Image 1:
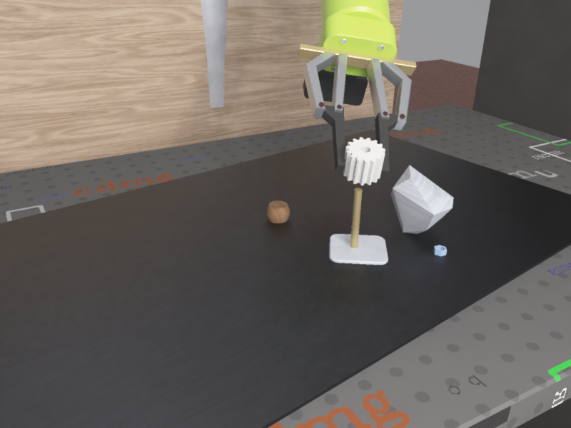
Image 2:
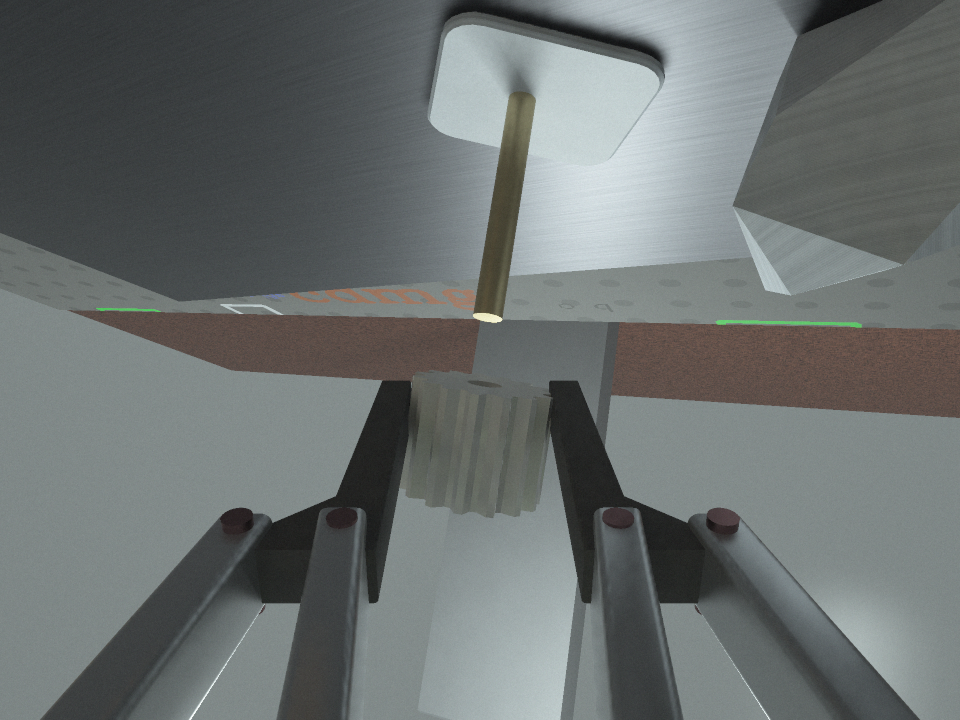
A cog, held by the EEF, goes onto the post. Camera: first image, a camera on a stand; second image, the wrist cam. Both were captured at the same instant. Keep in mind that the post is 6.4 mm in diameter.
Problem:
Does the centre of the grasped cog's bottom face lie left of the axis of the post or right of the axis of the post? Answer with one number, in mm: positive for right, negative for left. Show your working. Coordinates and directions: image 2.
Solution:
Leading end at (484,384), post at (487,317)
Gap along the axis ≈ 14.4 mm
Pushed straight on, it lands at (495,318)
Its miss has a component of 7.5 px right
Scale that way ≈ 4.66 px/mm
Offset = 7.5 / 4.66 = 1.6 mm
Final answer: 1.6
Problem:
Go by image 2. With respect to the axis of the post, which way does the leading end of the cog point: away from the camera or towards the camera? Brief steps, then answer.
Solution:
If it were straight, the cog would be seen about 79° from end-on
It's seen about 98° from end-on
Its rear end leans 98 - 79 = 19° away from the camera, so its leading end points towards the camera
Final answer: towards
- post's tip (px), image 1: (358,189)
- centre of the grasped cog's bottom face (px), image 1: (361,172)
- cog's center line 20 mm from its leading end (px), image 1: (365,153)
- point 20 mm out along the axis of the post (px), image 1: (359,166)
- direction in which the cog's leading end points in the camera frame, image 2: [0.14, -0.98, -0.12]
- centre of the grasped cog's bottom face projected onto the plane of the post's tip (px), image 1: (360,189)
